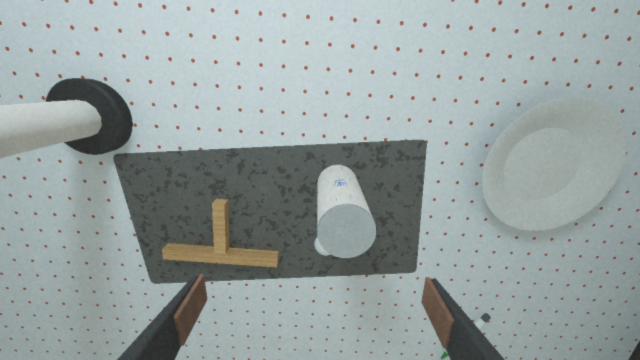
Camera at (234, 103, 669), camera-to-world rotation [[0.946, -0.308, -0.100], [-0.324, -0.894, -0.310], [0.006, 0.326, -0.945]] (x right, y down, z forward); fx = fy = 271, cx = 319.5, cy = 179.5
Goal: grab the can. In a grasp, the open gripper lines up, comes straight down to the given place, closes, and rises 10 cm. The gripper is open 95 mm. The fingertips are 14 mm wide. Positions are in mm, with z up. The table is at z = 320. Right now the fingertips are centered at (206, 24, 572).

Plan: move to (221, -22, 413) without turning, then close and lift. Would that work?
Yes.
